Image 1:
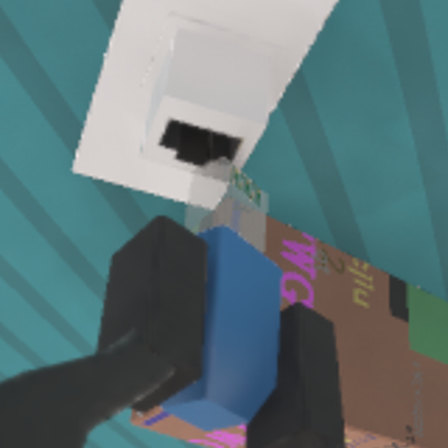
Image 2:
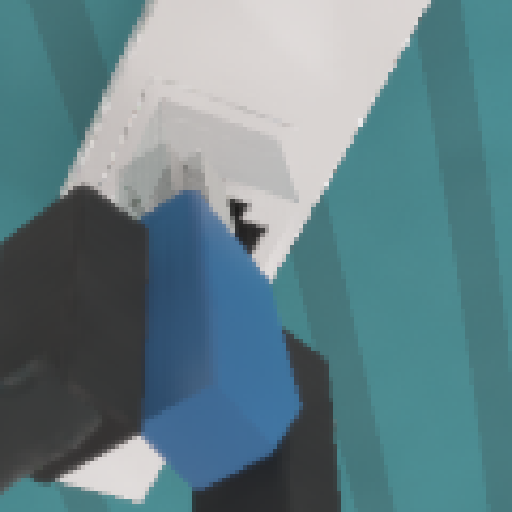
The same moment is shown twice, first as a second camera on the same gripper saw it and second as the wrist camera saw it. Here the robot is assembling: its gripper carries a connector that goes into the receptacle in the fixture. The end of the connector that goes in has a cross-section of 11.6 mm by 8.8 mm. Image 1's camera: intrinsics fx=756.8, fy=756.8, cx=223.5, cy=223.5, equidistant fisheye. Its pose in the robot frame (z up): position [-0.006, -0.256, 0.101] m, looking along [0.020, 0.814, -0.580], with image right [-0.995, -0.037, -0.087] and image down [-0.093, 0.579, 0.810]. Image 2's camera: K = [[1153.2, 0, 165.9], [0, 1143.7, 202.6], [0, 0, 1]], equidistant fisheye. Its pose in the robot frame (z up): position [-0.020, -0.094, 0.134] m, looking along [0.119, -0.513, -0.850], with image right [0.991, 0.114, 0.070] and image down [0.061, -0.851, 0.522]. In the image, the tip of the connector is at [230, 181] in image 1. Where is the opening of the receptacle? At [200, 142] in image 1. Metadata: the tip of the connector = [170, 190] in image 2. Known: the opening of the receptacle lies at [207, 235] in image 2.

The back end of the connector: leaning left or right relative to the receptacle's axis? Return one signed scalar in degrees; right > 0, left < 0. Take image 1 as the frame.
0
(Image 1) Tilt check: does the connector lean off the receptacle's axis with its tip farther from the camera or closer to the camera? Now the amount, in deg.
0 deg
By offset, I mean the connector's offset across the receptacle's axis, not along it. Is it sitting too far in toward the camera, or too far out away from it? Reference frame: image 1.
Too far out away from it
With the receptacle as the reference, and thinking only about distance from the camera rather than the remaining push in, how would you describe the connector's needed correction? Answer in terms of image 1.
Closer to the camera
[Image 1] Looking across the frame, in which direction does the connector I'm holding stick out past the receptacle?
To the right.
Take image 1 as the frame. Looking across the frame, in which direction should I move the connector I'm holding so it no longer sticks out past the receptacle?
To the left.
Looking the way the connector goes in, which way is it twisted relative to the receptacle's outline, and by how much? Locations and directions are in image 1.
Clockwise, 32°
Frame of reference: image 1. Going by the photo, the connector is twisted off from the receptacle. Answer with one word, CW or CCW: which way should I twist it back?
CCW
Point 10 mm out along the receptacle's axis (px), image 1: [192, 191]
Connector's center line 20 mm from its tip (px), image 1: [219, 286]
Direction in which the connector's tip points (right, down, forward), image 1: [0.09, -0.81, 0.58]
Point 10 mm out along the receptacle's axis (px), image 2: [216, 285]
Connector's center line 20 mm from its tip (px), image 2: [185, 294]
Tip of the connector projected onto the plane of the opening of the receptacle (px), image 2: [169, 182]
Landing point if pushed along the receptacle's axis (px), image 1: [231, 173]
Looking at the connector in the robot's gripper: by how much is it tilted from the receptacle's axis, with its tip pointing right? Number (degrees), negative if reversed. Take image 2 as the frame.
0
